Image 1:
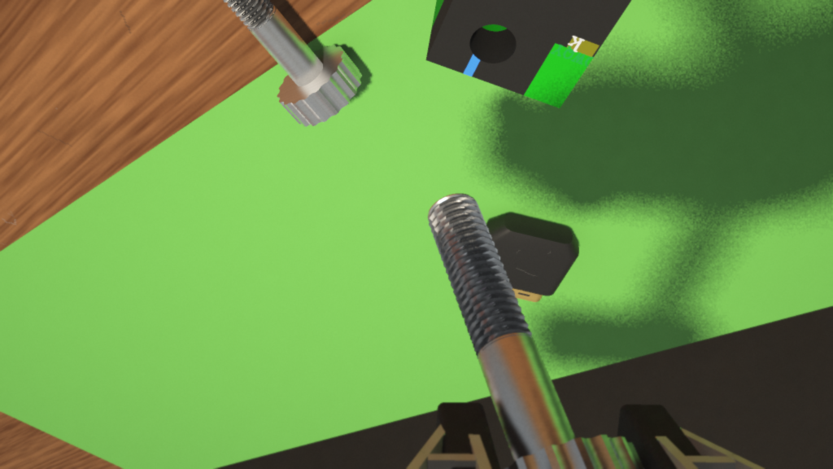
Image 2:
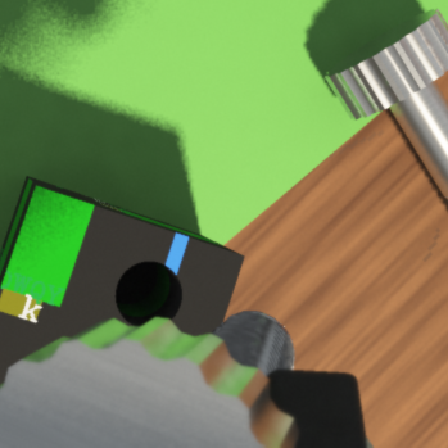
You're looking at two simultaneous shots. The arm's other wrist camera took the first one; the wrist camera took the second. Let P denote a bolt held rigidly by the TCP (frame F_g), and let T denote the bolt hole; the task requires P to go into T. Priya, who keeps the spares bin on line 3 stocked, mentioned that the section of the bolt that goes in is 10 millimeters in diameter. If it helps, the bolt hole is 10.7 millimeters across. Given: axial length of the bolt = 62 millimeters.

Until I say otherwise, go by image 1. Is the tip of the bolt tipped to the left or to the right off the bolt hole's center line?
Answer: left
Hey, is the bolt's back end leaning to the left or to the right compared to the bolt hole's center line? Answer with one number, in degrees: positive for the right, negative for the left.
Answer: 21
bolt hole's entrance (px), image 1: (492, 44)
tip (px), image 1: (451, 210)
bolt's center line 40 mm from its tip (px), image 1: (524, 398)
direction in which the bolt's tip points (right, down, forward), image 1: [-0.25, -0.75, 0.62]
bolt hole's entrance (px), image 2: (148, 295)
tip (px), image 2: (253, 353)
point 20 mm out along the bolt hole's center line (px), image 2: (168, 315)
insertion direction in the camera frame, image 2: [-0.13, 0.04, 0.99]
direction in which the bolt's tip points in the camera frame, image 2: [0.24, 0.04, 0.97]
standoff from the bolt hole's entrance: 51 mm
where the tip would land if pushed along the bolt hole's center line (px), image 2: (179, 291)
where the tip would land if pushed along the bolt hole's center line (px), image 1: (471, 44)
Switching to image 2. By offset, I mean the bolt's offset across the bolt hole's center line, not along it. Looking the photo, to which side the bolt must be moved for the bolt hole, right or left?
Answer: Left
